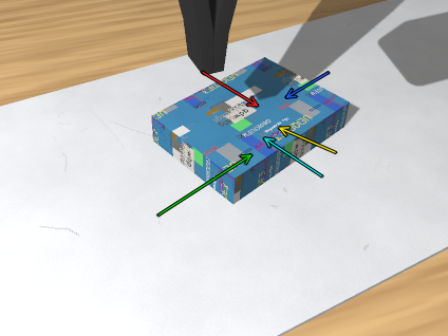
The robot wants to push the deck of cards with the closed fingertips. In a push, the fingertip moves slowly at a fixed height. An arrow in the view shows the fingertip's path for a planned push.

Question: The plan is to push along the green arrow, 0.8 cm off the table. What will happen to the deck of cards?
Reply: It slides, and turns counterclockwise by about 10° (seen from above).

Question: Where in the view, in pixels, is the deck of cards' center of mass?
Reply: (250, 121)

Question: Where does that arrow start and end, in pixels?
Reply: From (158, 215) to (250, 155)
